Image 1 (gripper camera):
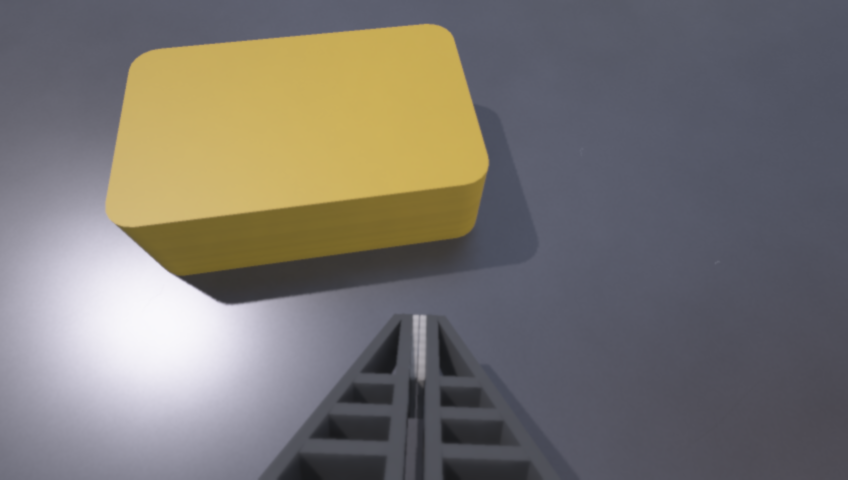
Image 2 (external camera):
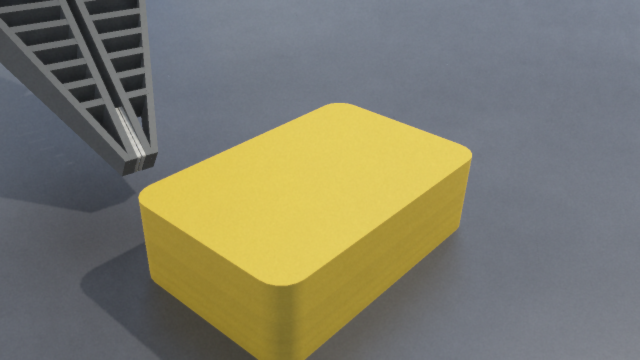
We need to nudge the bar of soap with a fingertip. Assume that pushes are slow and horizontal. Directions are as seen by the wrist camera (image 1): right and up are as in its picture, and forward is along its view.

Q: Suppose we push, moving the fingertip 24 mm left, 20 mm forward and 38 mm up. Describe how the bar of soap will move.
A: It slides along with almost no turn.

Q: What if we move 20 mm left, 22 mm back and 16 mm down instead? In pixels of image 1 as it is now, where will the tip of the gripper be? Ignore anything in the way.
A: (303, 445)

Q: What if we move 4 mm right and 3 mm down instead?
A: (435, 345)

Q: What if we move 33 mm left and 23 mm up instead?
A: (271, 232)
